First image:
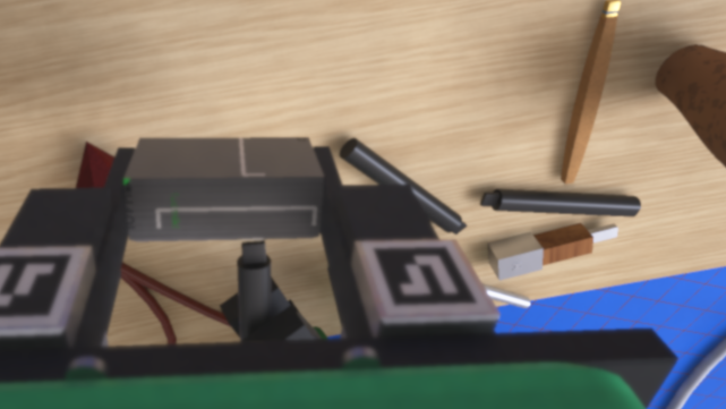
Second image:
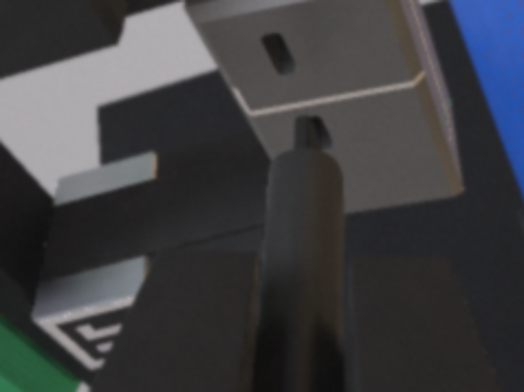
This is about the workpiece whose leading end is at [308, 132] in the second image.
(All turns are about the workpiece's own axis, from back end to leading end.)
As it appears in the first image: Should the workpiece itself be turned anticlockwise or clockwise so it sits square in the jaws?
Anticlockwise

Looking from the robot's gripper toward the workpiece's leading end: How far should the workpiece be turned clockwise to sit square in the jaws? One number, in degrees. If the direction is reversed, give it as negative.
16
